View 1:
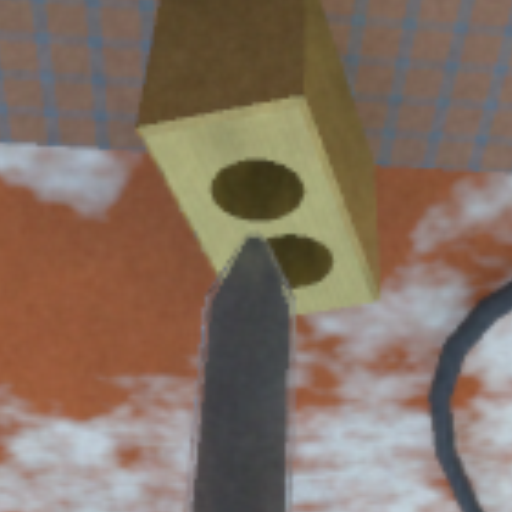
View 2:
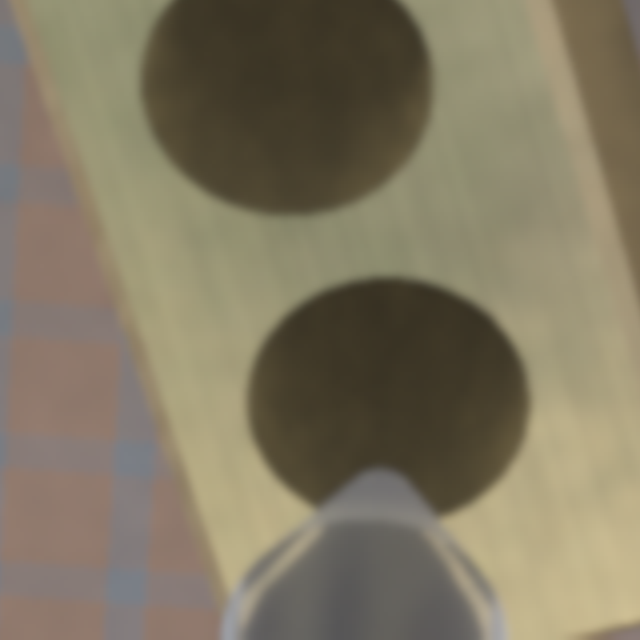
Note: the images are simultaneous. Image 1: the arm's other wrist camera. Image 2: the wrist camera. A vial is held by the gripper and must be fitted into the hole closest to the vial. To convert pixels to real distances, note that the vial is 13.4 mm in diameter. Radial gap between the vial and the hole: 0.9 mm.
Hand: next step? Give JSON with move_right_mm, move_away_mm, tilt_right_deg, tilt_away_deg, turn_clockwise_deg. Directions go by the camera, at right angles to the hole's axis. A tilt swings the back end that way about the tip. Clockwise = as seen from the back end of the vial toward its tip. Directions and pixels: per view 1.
{"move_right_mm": 0.1, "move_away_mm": -0.3, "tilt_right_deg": 0, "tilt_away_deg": 0, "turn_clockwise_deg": 0}

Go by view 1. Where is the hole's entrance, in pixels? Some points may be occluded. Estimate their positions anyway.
(257, 191)

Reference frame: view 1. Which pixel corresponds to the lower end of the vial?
(254, 239)

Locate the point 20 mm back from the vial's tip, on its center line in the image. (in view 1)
(247, 351)

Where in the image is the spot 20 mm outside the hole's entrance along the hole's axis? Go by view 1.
(251, 293)

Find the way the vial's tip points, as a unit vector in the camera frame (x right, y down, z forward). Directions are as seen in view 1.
[-0.04, -0.67, 0.74]

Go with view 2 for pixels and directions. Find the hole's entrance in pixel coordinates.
(388, 403)

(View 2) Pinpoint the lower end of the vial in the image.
(380, 499)

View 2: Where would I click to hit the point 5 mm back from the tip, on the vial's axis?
(374, 556)

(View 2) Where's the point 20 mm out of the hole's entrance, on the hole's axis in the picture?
(365, 626)

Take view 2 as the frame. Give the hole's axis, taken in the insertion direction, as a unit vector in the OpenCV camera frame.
[-0.04, -0.29, 0.96]

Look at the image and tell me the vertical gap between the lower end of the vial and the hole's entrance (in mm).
9.6

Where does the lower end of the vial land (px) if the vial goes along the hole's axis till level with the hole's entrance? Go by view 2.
(390, 398)

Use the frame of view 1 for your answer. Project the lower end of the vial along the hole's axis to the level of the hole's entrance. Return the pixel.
(257, 192)

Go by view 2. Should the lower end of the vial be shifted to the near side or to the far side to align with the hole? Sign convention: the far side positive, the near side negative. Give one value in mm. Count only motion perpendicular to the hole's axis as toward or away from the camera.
0.3

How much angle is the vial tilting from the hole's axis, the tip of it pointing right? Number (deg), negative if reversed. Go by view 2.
0
